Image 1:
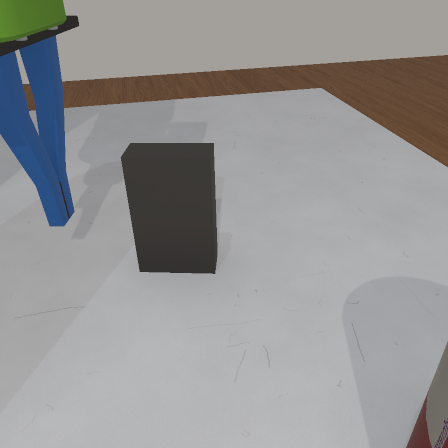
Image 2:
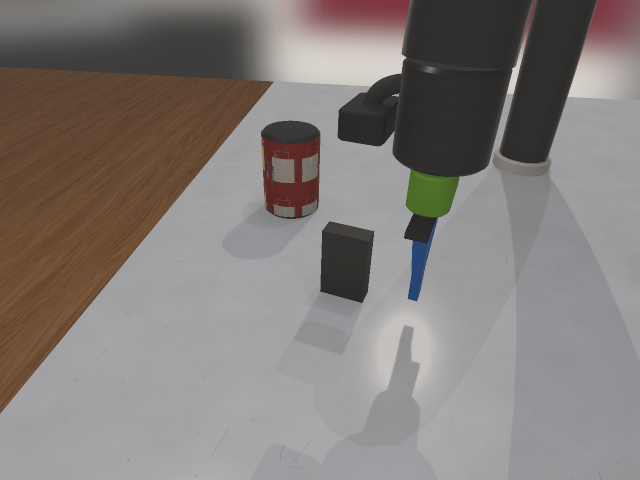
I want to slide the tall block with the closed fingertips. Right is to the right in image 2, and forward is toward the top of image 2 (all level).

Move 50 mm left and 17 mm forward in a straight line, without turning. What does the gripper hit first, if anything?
The tall block
